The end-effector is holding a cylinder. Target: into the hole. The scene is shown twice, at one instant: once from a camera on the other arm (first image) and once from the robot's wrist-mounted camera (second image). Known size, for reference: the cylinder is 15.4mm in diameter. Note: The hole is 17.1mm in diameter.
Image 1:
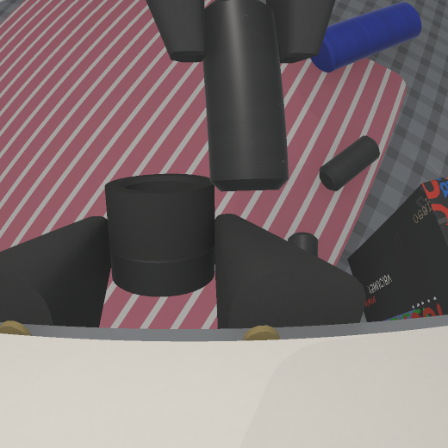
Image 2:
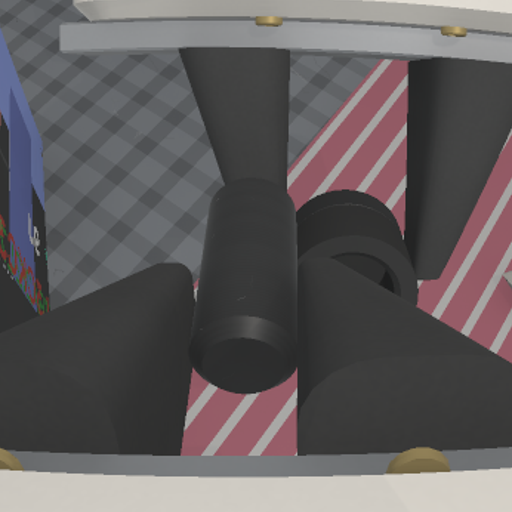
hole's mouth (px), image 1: (159,182)
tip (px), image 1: (249,190)
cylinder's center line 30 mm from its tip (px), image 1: (239,42)
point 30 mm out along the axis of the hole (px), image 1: (153,56)
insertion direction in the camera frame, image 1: [0.05, 0.95, 0.29]
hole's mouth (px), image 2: (351,297)
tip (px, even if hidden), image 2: (252,208)
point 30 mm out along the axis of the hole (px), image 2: (364,394)
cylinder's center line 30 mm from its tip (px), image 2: (246,325)
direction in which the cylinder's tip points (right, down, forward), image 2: [0.07, -0.66, 0.74]
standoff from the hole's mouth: 1 mm
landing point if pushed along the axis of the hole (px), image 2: (253,205)
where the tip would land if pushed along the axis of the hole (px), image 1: (249,197)
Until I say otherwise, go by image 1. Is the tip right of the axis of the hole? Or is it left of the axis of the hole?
right
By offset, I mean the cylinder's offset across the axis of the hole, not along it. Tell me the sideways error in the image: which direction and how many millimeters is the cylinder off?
Right, 19 mm
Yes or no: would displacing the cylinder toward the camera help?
No
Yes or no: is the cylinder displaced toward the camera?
Yes
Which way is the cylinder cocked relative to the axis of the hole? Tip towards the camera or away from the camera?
towards
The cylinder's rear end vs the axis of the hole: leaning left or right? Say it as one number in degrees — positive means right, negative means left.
-1
